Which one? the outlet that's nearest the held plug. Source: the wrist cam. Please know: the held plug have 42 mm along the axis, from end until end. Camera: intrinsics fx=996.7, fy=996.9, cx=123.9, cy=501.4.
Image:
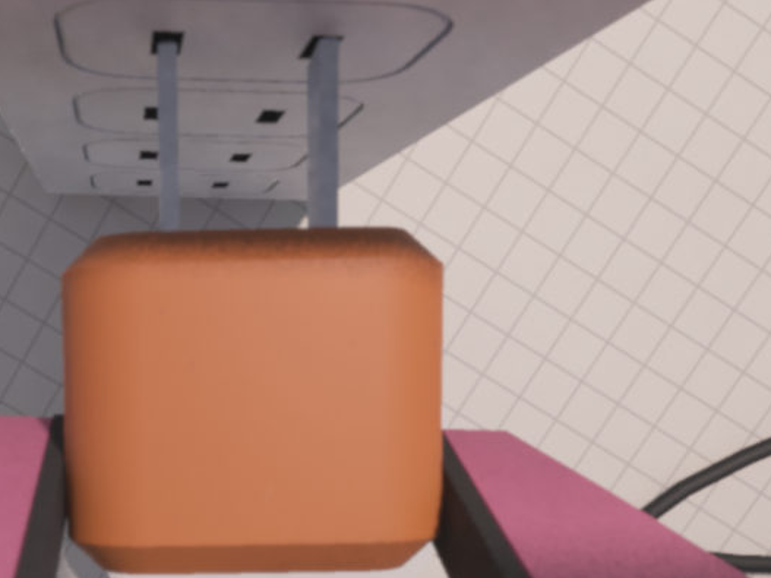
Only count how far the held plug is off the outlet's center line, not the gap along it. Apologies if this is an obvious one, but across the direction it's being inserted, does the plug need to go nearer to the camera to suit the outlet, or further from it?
further

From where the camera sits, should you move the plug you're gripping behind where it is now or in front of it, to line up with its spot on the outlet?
Behind

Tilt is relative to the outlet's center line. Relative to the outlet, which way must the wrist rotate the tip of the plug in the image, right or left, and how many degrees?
Right, 3.1 degrees

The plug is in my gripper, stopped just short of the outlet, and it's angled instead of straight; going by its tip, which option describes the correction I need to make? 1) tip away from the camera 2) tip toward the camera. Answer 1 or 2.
2

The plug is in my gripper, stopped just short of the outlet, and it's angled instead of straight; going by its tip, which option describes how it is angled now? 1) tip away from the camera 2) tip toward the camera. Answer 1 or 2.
1

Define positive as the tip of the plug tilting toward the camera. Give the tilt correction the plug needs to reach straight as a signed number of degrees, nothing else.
4.0

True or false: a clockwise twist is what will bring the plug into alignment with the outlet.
True

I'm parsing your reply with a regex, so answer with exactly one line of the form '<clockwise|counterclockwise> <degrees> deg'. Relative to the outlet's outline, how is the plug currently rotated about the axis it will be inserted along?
counterclockwise 1.7 deg

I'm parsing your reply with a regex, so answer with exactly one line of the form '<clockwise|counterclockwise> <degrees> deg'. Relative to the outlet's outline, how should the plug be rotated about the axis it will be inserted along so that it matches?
clockwise 1.7 deg
